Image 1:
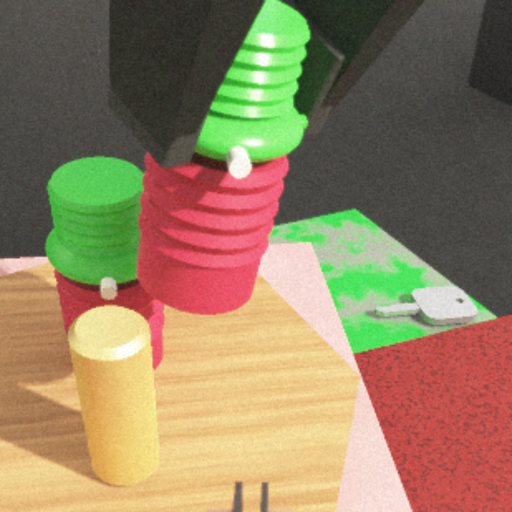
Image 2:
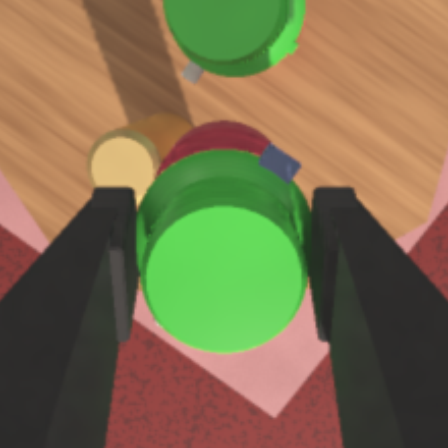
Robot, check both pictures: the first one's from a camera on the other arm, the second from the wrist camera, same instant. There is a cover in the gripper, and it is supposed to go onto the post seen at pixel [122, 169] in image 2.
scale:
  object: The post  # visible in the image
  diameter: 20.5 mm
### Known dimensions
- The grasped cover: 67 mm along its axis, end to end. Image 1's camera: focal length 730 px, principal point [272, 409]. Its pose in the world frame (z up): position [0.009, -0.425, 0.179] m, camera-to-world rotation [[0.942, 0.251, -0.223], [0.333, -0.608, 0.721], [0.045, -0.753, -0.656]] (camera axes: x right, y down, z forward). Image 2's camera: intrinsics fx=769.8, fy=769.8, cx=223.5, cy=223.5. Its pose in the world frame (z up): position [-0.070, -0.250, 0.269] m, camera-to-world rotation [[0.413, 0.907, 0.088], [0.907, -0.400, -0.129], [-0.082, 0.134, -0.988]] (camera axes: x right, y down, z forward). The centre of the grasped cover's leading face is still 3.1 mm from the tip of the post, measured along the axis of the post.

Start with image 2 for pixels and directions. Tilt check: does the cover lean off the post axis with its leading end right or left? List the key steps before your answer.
Leading end at [223, 182]
50 mm back along its center line: [223, 247]
If it were straight, that would be at [185, 227]
The difference has a component of 37.8 px right
At about 5.23 px/mm, that's 37.8 / 5.23 = 7.2 mm
Its tail end leans asin(7.2 / 50) = 8° that way, so its leading end points left
So: left
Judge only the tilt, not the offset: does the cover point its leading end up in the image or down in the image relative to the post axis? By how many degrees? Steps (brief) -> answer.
Leading end at [223, 182]
50 mm back along its center line: [223, 247]
If it were straight, that would be at [185, 227]
The difference has a component of 20.0 px down in the image
At about 5.15 px/mm, that's 20.0 / 5.15 = 3.9 mm
Its tail end leans asin(3.9 / 50) = 4° that way, so its leading end points up in the image
So: 4° up
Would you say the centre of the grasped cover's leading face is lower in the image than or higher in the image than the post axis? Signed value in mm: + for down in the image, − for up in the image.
2.2
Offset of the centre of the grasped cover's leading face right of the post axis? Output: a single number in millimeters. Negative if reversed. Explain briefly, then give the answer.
Leading end at [223, 182], post at [122, 169]
Gap along the axis ≈ 3.1 mm
Pushed straight on, it lands at [225, 180]
Its miss has a component of 103.4 px right
Scale that way ≈ 3.82 px/mm
Offset = 103.4 / 3.82 = 27.1 mm
So: 27.1
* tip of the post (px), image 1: [108, 326]
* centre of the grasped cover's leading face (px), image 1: [195, 278]
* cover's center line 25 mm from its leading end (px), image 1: [210, 194]
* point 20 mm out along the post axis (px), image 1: [99, 261]
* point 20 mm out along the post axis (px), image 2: [99, 182]
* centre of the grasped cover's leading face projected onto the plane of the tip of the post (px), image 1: [195, 287]
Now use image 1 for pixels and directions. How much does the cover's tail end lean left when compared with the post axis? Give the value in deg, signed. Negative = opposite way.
-9
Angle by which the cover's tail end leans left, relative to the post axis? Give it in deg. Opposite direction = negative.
-9
